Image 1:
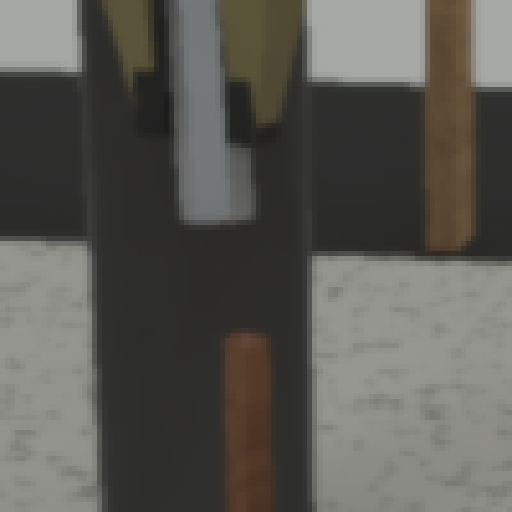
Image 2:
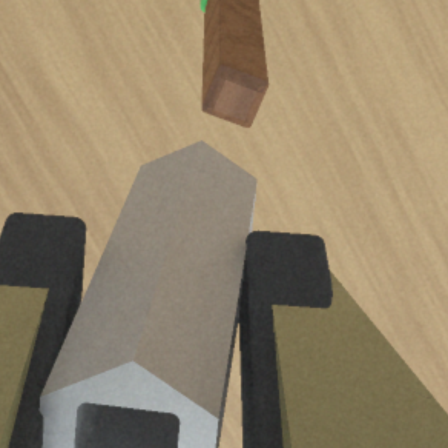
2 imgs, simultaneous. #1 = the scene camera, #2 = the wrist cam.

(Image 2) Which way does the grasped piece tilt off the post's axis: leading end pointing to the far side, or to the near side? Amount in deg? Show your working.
If it were straight, the grasped piece would be seen about 26° from end-on
It's seen about 23° from end-on
Its rear end leans 26 - 23 = 3° to the near side, so its leading end points to the far side
So: 3° to the far side
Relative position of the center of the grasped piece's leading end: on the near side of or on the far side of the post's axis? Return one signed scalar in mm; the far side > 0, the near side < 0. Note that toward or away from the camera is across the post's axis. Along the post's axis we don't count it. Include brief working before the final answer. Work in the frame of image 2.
Image 2: leading end at (196,202), post at (235,100)
Image 1: leading end at (217,219), post at (246,336)
Let g be the gap along the axis, d the offset away from image 2's camera, and s the offset to the right in image 2
s ≈ -4.2 mm
In image 2 it looks 10.0 mm out along the axis: 0.37 g + 0.93 d + 0.04 s = 10.0
In image 1 it looks 21.7 mm out along the axis: 0.97 g - 0.22 d - 0.14 s = 21.7
Solving: g = 22.2 mm, d = 2.1 mm
So: +2.1
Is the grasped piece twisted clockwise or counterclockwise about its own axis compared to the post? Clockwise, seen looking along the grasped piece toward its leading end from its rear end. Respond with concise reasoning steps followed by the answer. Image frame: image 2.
Across its leading end, its midline runs from (138,196) to (254,209)
Matched to the post, that would run from (142,180) to (250,224)
So it's rolled about 16° counterclockwise
So: Counterclockwise
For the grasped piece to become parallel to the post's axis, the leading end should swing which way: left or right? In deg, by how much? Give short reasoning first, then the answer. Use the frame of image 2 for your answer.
Leading end at (196,202)
30 mm back along its center line: (153,354)
If it were straight, that would be at (190,380)
The difference has a component of 36.3 px left
At about 13.21 px/mm, that's 36.3 / 13.21 = 2.7 mm
Its rear end leans asin(2.7 / 30) = 5° that way, so its leading end points right
So: 5° left
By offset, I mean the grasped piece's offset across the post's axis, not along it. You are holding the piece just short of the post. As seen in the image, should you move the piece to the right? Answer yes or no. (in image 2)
Yes
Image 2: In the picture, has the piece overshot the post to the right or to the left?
It has overshot to the left.
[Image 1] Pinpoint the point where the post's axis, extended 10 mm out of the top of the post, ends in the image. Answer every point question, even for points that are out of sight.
(245,284)
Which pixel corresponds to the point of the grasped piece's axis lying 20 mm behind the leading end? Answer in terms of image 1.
(210,111)
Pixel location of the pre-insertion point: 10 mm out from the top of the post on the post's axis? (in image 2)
(236,134)
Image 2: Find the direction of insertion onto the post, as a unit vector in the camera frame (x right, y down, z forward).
[-0.03, -0.29, 0.96]
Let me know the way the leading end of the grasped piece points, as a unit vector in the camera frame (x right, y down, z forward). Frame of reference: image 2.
[0.06, -0.22, 0.97]
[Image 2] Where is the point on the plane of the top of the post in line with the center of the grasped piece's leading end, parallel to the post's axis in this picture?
(199,117)
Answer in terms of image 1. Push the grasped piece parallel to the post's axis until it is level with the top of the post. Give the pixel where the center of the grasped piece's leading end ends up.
(221,336)
